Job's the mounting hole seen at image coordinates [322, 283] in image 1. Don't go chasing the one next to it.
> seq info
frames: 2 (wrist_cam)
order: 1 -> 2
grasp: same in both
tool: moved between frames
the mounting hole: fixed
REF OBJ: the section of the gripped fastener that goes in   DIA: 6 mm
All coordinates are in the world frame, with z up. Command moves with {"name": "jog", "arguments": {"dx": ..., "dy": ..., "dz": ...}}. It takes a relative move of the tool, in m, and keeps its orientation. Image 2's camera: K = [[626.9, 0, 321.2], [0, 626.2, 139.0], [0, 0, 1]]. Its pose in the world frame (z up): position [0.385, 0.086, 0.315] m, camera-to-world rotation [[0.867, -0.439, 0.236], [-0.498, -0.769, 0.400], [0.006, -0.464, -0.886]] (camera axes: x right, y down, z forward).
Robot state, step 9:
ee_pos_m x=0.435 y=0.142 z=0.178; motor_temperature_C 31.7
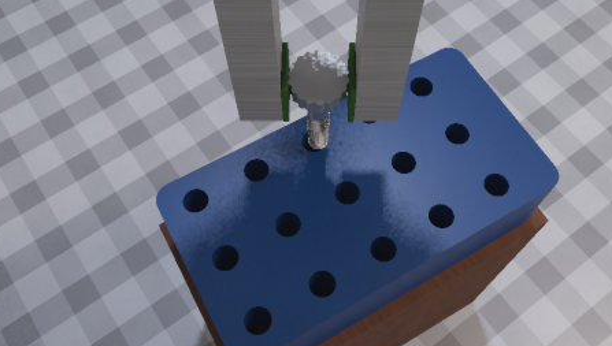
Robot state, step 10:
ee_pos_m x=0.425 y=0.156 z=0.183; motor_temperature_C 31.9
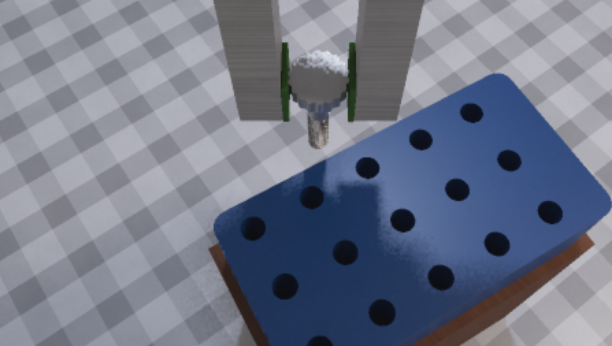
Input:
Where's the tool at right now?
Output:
x=0.425 y=0.156 z=0.183
